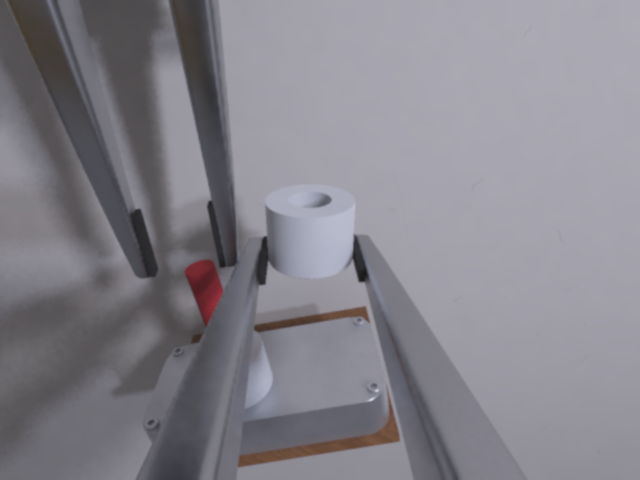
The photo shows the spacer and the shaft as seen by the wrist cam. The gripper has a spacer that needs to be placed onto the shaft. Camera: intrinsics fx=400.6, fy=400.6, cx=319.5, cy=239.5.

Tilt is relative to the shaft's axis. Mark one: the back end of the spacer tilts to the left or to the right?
right

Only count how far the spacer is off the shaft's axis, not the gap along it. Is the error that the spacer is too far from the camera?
No

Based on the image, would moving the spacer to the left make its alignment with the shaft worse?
No
